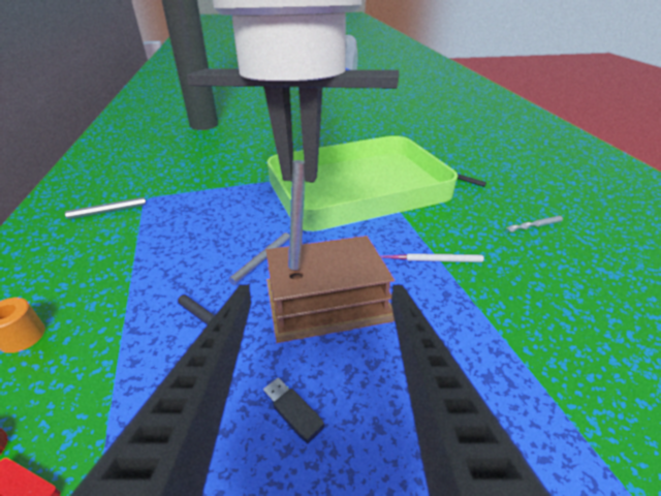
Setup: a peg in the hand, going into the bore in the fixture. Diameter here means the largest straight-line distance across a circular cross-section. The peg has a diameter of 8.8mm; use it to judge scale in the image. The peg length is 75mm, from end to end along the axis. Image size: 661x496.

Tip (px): [294, 266]
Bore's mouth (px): [296, 274]
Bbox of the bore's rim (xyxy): [288, 270, 303, 279]
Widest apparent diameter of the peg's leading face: 12 px
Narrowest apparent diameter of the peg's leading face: 6 px
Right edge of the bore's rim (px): [303, 274]
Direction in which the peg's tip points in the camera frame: [-0.08, 0.90, 0.43]
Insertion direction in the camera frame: [0.02, 0.84, 0.54]
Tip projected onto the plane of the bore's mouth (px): [295, 275]

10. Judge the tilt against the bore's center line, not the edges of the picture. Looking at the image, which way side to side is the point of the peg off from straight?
Left

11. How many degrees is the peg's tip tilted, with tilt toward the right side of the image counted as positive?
-7°

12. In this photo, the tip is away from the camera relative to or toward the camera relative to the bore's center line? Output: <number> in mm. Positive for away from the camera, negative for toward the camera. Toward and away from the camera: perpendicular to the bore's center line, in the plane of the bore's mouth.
-0.8

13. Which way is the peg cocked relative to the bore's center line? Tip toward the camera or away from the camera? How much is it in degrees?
Toward, 7°
